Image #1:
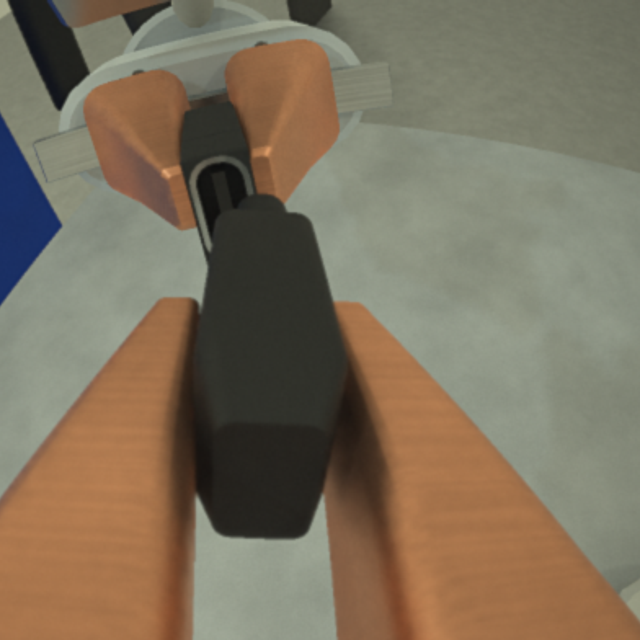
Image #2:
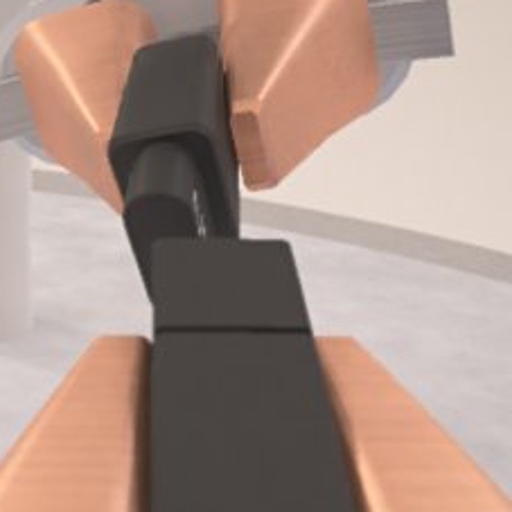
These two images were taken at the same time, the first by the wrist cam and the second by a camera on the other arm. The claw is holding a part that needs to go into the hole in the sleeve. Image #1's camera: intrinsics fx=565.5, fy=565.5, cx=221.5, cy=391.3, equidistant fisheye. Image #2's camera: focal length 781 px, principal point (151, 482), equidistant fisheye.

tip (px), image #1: (259, 246)
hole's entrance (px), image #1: (226, 210)
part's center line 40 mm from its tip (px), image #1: (265, 445)
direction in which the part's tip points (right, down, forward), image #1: [0.05, -0.61, 0.79]
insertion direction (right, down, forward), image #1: [-0.04, -0.64, 0.77]
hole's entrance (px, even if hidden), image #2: (217, 335)
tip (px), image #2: (169, 259)
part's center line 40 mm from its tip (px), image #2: (187, 94)
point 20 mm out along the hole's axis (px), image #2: (205, 218)
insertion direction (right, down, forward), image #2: [0.00, 0.75, -0.66]
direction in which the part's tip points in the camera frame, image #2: [-0.08, 0.79, -0.61]
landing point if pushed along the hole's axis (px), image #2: (172, 345)
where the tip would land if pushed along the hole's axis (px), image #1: (251, 211)

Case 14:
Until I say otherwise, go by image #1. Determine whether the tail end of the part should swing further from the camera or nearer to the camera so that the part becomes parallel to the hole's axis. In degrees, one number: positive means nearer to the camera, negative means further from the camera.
-3

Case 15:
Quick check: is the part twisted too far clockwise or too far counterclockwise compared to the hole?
clockwise

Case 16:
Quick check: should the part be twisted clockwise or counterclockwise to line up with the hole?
counterclockwise

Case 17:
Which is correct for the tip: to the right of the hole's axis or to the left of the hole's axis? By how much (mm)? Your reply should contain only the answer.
right, 4 mm

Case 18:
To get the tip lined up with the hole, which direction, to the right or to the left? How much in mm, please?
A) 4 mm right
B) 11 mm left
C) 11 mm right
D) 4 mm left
D

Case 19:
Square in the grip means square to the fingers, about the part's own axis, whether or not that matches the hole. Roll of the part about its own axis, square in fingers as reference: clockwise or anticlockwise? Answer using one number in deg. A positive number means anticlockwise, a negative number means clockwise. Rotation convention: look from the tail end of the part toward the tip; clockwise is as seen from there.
0

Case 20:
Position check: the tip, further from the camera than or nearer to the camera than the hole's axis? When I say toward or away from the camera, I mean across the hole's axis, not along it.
further

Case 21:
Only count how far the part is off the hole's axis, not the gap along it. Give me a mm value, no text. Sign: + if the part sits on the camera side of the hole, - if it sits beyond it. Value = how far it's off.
-1

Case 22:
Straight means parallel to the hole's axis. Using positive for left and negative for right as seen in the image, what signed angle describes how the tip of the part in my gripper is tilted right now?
-5°

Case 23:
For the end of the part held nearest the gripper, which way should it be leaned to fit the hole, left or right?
right
